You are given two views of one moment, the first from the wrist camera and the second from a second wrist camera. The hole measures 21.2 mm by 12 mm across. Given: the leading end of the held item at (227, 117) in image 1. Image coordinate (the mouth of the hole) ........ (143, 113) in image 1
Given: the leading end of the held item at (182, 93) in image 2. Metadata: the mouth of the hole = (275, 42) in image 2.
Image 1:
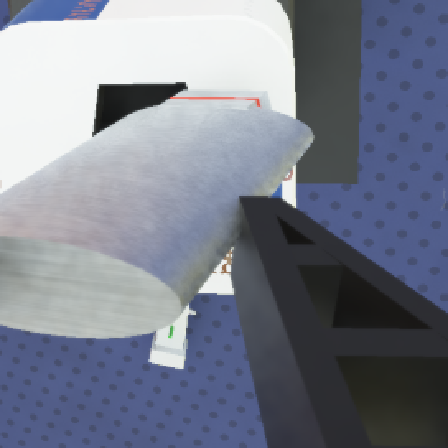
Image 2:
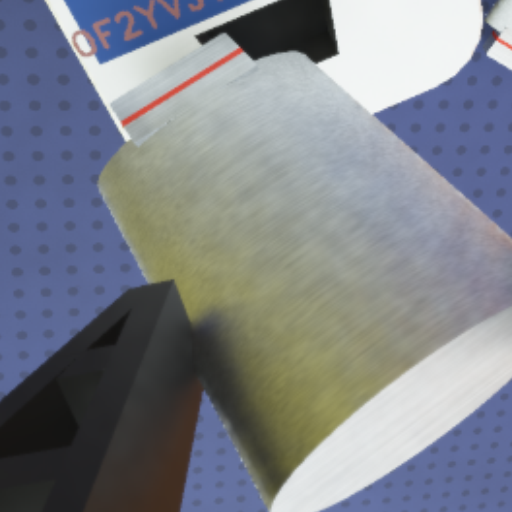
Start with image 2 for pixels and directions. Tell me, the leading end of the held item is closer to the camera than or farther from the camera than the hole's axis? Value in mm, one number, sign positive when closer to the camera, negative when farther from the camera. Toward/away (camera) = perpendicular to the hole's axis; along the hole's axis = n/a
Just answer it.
-4
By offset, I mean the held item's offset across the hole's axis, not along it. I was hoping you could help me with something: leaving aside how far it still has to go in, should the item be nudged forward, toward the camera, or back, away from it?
forward
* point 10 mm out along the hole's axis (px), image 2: (284, 68)
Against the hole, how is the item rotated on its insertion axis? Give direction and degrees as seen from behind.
Anticlockwise 3°
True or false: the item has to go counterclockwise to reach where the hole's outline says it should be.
False.
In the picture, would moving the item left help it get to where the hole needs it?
No
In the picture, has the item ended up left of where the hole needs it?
Yes
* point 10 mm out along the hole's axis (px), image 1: (135, 135)
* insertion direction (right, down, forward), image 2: [-0.20, -0.44, 0.87]
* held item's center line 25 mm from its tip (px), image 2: (245, 172)
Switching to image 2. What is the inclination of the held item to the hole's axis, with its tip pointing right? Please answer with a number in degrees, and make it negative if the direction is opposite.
-16
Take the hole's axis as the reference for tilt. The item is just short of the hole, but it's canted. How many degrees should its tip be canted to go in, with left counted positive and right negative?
-16°
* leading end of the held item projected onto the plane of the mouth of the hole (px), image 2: (181, 84)
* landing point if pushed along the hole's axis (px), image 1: (228, 111)
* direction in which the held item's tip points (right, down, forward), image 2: [-0.46, -0.43, 0.78]
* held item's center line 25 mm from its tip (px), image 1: (178, 159)
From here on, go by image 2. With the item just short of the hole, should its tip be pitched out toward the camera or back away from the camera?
Back away from the camera
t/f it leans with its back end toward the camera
false
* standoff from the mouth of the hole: 3 mm
